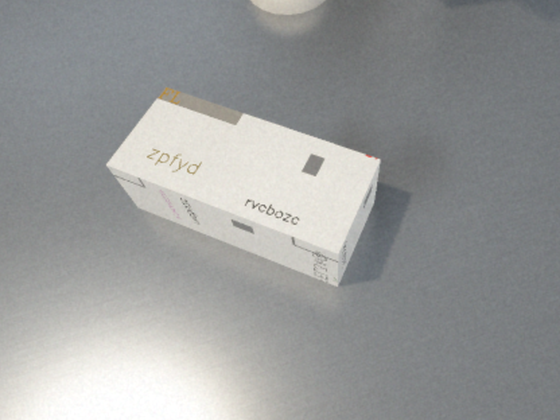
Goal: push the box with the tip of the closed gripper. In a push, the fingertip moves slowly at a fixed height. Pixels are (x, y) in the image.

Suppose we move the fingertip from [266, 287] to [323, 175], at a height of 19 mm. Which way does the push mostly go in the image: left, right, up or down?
up

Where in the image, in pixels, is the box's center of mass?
[250, 185]

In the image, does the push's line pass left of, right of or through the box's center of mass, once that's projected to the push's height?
Right of it

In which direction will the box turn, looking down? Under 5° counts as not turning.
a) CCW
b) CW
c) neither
a
